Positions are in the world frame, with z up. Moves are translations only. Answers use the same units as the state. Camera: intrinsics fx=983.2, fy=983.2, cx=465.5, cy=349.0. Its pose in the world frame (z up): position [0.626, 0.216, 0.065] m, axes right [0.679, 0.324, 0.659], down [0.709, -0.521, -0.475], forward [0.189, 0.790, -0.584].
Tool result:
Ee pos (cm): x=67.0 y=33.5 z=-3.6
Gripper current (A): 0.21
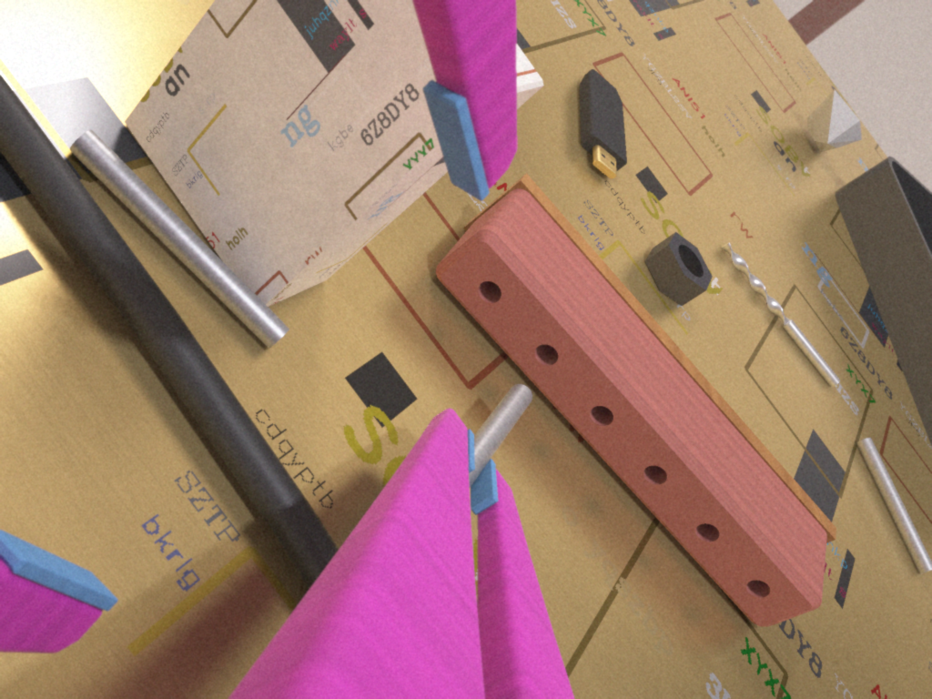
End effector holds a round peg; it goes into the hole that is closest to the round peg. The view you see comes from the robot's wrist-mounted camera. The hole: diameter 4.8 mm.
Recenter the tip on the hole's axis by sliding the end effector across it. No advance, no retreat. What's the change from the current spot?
x=0.1 y=0.0 z=-0.1
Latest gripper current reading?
0.21 A
